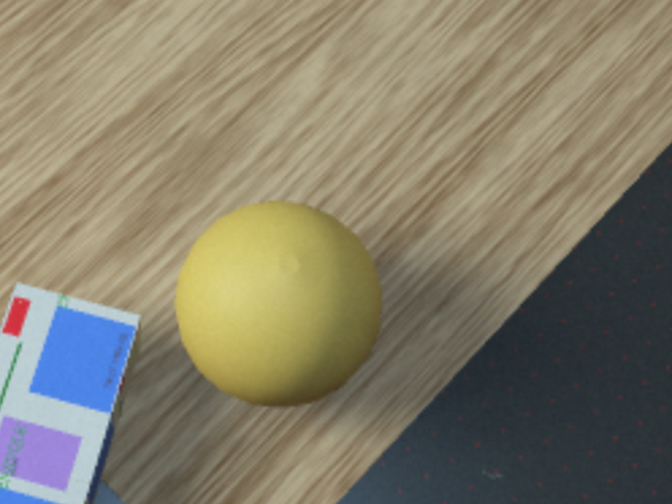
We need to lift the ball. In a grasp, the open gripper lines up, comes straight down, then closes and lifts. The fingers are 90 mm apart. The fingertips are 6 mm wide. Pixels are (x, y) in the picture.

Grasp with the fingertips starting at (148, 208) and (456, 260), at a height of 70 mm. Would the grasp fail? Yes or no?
Yes
